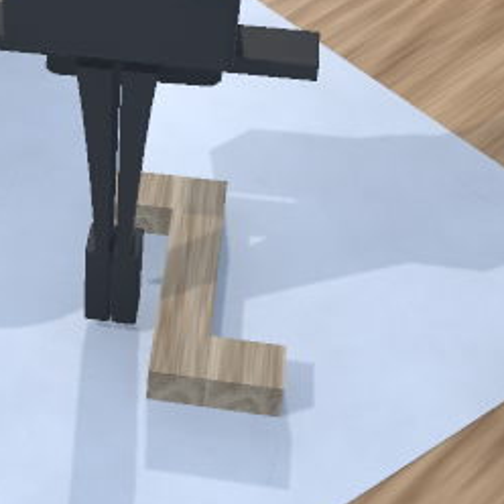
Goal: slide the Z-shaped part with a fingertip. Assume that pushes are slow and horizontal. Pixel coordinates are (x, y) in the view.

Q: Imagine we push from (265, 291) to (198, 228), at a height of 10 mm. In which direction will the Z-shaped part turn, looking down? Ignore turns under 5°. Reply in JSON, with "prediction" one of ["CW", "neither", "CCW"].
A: {"prediction": "CCW"}
